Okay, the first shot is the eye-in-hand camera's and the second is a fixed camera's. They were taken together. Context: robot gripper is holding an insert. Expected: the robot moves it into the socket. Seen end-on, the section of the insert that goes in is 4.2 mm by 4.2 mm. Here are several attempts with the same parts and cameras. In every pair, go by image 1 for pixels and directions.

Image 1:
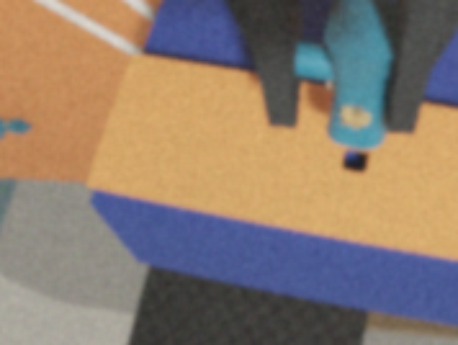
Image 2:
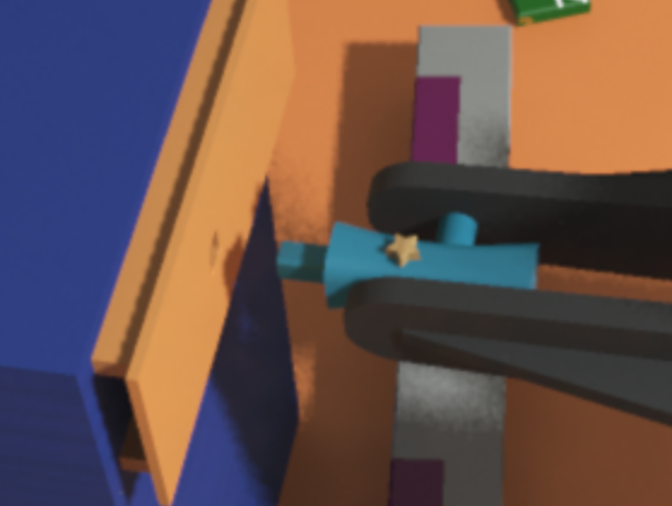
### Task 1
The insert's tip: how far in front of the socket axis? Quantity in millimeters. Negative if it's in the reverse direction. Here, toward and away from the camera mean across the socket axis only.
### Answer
0

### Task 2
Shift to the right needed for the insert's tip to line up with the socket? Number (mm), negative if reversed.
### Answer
0

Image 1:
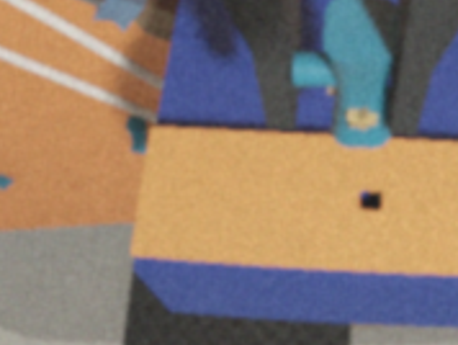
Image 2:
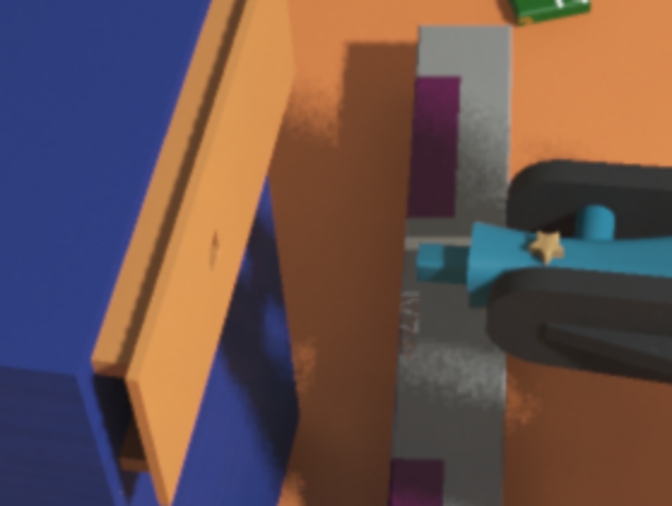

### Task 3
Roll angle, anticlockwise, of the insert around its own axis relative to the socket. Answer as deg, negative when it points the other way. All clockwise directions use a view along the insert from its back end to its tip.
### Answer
0

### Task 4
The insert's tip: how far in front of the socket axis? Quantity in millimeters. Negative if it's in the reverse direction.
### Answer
-1

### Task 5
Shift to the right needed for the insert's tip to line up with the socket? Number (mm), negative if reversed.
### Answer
+3

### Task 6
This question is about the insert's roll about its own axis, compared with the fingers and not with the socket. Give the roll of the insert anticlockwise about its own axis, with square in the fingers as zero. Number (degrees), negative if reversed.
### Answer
0

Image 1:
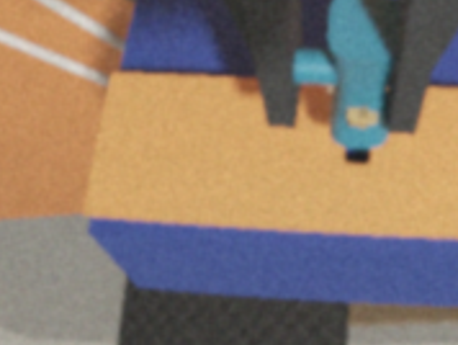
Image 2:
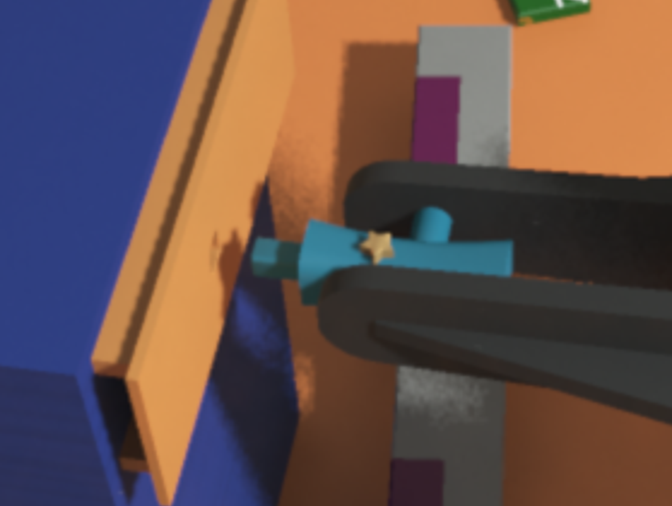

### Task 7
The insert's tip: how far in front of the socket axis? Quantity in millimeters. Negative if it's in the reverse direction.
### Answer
0

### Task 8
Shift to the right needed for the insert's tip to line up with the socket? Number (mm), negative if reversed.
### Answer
0
